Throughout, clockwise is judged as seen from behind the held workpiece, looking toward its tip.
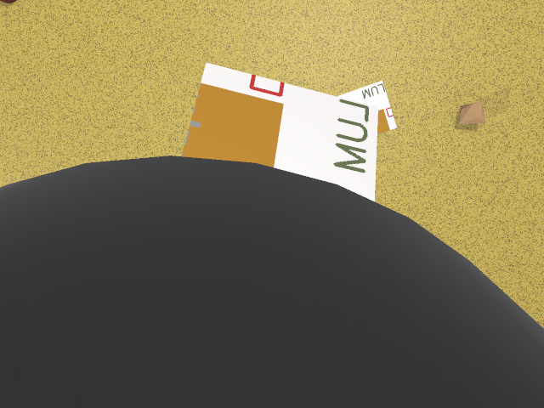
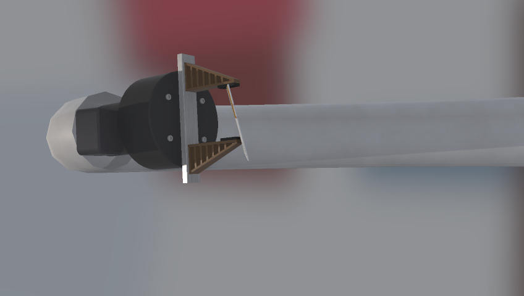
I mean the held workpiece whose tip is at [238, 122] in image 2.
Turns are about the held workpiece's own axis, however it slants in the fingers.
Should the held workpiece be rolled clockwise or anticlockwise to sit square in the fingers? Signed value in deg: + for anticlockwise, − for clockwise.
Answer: +12
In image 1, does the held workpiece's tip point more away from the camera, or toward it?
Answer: away
